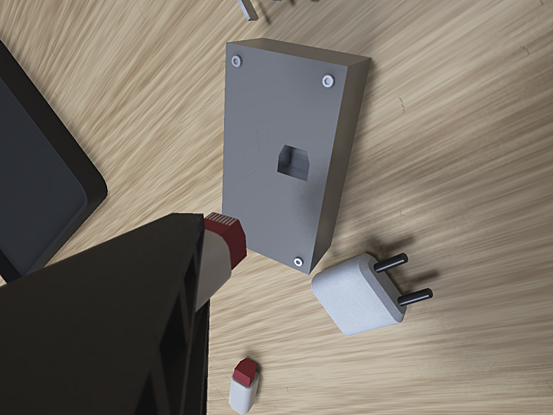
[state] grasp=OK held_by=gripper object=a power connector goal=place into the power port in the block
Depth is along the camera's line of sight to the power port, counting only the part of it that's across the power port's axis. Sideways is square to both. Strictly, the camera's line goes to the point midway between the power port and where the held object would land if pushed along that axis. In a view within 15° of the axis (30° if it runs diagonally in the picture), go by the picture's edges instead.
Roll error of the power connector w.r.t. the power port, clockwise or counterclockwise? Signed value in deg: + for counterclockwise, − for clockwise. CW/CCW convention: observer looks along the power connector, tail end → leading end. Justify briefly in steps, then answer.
Across its leading end, its midline runs from (210, 227) to (246, 238)
Matched to the power port, that would run from (210, 225) to (246, 240)
So it's rolled about 7° counterclockwise
Answer: 7
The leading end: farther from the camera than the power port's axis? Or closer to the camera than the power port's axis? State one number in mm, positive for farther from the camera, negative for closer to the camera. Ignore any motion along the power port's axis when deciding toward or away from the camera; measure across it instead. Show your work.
Leading end at (227, 232), power port at (293, 162)
Gap along the axis ≈ 49.8 mm
Pushed straight in, it lands at (302, 172)
Its miss has a component of 1.7 px closer to the camera
Scale that way ≈ 2.19 px/mm
Offset = 1.7 / 2.19 = 0.8 mm
Answer: -0.8
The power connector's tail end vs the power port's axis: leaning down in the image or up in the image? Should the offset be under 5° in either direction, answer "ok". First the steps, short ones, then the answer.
Leading end at (227, 232)
10 mm back along its center line: (205, 251)
If it were straight, that would be at (205, 250)
The difference has a component of 0.4 px down in the image
At about 3.82 px/mm, that's 0.4 / 3.82 = 0.1 mm
Its tail end leans asin(0.1 / 10) = 1° that way, so its leading end points up in the image
Answer: ok
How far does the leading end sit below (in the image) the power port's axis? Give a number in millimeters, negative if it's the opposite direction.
5.1
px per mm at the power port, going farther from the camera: 2.2
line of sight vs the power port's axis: 33°
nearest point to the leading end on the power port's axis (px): (215, 219)
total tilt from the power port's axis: 1°
